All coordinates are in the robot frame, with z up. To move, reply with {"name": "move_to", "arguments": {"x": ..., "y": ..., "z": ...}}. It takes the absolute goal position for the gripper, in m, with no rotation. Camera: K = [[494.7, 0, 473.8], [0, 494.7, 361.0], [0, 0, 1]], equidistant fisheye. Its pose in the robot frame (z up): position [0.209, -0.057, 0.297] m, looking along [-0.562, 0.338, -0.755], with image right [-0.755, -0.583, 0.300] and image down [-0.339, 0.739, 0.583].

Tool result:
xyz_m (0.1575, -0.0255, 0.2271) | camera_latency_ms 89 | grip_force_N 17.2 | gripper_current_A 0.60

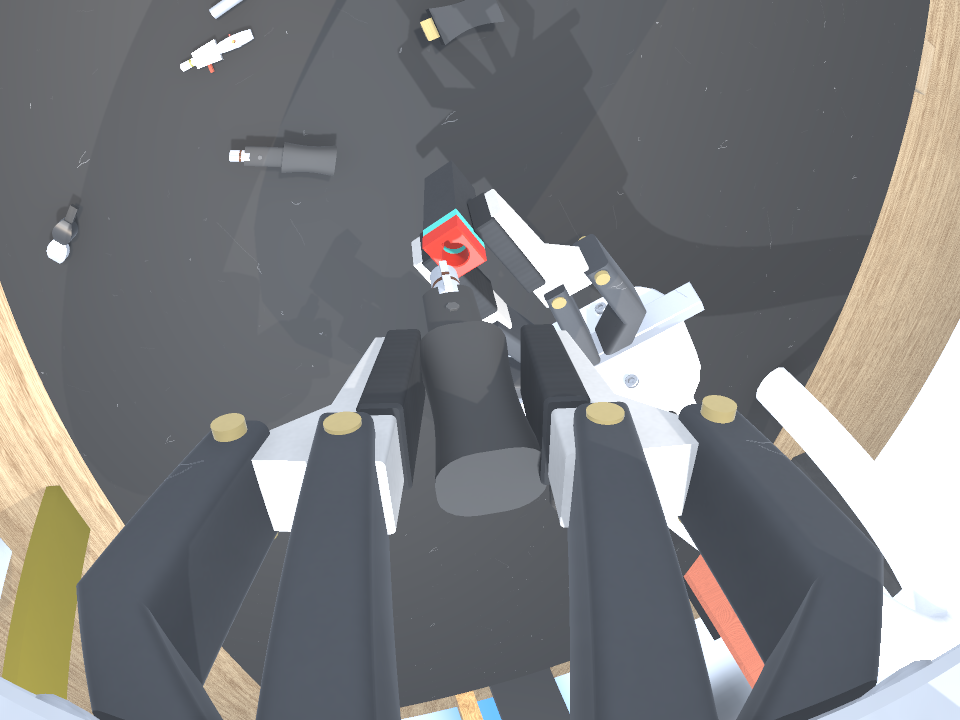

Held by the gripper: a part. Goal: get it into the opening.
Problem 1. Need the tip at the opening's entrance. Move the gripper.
{"name": "move_to", "arguments": {"x": 0.1552, "y": -0.0299, "z": 0.2212}}

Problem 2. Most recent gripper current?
0.60 A

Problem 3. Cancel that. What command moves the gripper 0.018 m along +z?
{"name": "move_to", "arguments": {"x": 0.1575, "y": -0.0255, "z": 0.2451}}
